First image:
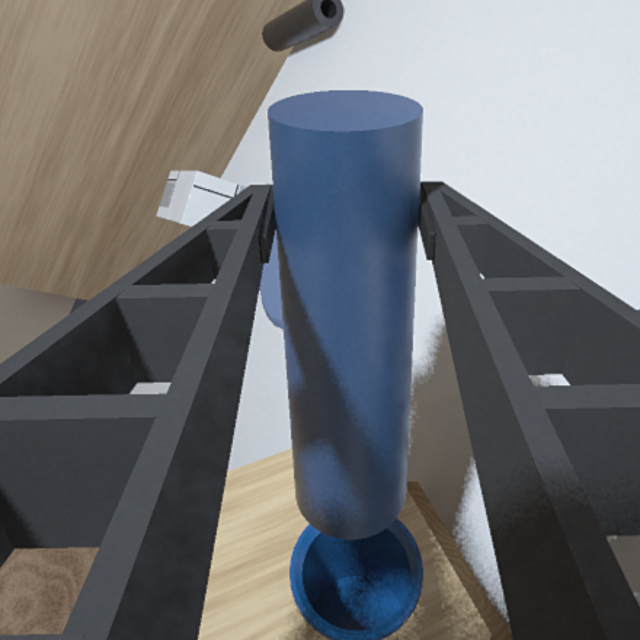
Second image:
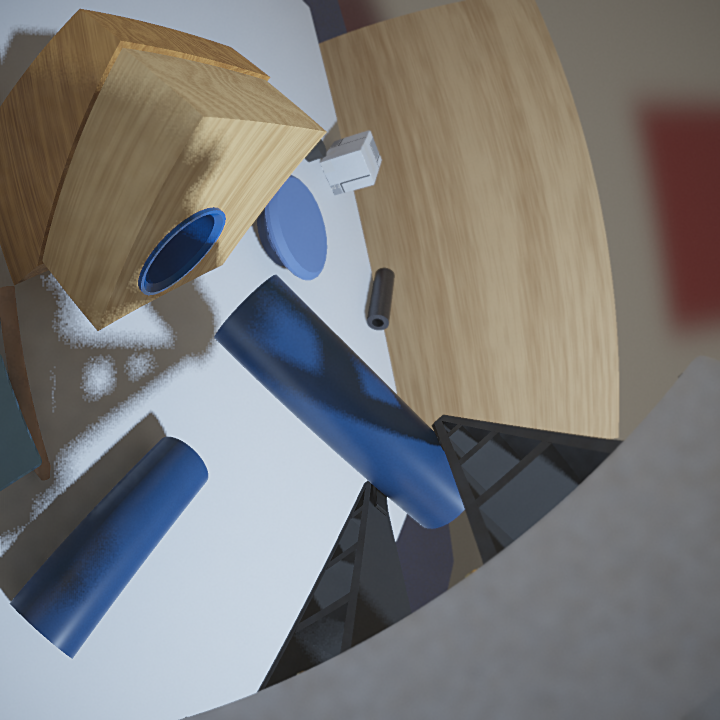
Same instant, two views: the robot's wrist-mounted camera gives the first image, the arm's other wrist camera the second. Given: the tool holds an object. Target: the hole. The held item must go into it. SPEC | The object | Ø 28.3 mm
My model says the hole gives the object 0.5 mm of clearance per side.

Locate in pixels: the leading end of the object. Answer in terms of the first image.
(350, 486)

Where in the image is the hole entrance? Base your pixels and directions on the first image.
(356, 565)

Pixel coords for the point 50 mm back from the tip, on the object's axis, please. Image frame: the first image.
(348, 326)

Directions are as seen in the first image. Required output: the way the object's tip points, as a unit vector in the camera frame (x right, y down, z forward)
[0.01, 0.91, 0.42]

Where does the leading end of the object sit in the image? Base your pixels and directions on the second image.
(245, 306)

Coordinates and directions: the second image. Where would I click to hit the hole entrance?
(184, 253)

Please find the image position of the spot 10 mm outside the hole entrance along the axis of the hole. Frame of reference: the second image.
(204, 274)

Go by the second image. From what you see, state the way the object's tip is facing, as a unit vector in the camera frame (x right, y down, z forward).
[-0.70, -0.69, -0.19]

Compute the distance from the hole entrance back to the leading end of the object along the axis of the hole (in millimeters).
25.8 mm

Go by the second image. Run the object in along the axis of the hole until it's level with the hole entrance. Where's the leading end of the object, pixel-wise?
(192, 251)

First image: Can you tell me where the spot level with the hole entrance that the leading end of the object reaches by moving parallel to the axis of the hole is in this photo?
(351, 548)

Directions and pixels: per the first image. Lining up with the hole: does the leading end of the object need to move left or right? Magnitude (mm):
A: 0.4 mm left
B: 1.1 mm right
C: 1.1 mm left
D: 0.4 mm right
B

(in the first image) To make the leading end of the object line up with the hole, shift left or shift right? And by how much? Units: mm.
right, 1.1 mm

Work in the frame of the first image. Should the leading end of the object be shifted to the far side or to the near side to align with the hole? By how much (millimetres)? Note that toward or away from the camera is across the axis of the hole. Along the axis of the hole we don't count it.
near side, 4.6 mm

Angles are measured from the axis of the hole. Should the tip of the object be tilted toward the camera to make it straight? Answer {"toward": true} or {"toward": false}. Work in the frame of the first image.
{"toward": false}

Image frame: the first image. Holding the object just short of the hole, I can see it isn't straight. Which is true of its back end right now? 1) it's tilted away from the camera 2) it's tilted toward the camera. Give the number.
1

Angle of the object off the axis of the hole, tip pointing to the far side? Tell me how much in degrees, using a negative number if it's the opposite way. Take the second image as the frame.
-2
